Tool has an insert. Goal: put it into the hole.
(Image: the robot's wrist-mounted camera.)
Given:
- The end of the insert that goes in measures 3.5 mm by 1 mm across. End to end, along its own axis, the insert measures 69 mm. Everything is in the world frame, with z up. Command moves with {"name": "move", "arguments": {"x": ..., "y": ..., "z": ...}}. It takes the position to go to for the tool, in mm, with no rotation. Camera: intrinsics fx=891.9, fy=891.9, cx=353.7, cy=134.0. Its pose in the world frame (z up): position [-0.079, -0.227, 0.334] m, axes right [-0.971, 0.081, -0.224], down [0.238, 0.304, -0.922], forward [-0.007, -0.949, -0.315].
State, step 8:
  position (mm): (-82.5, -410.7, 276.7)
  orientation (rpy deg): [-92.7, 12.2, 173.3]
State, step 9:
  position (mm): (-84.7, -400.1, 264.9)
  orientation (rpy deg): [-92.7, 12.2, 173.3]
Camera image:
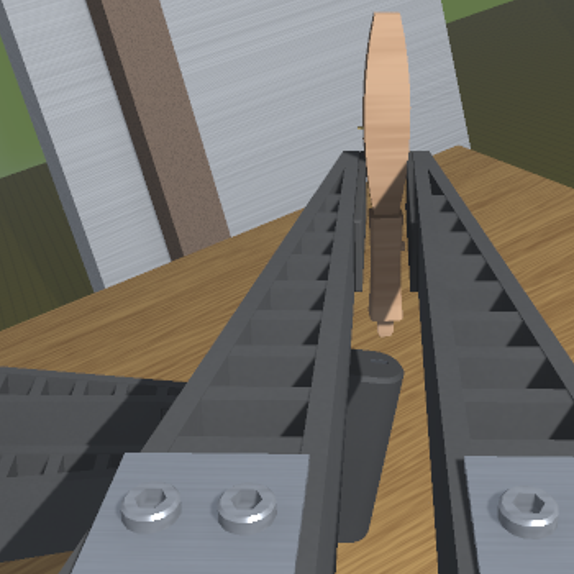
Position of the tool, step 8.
(-82.5, -410.7, 276.7)
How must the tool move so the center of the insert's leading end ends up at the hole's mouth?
{"name": "move", "arguments": {"x": -82.1, "y": -400.2, "z": 259.0}}
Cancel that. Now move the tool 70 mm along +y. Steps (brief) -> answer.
Now at (-84.7, -400.1, 264.9)
Move by (0.0, 70.0, 0.0)
x: -84.7 + 0.0 = -84.7
y: -400.1 + 70.0 = -330.1
z: 264.9 + 0.0 = 264.9
So: {"name": "move", "arguments": {"x": -84.7, "y": -330.1, "z": 264.9}}
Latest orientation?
[-92.7, 12.2, 173.3]
